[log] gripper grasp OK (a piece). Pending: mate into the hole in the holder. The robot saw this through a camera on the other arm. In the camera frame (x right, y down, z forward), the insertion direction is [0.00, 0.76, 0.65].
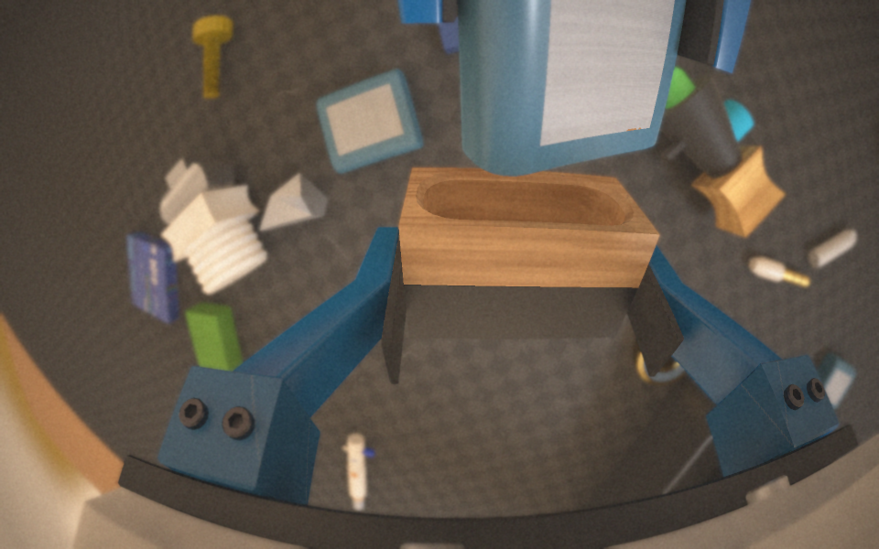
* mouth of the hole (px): (528, 194)
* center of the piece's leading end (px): (568, 141)
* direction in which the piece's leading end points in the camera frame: [0.05, 0.67, 0.74]
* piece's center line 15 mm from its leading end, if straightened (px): (580, 59)
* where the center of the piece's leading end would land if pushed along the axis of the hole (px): (557, 207)
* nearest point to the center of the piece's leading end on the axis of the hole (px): (536, 131)

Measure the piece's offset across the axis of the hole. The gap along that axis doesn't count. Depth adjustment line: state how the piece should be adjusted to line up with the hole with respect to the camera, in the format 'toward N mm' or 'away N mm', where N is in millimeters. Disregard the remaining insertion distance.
away 3.1 mm

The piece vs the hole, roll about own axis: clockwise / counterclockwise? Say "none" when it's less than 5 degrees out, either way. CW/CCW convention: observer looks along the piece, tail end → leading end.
counterclockwise

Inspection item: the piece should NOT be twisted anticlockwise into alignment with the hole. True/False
True

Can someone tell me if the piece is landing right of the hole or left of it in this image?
It's landing right of it.

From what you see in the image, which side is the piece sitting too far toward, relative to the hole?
The right

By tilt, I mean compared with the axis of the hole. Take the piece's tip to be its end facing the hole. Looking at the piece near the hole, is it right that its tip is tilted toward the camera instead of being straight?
No

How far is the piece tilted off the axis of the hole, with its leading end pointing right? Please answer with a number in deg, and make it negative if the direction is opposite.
1
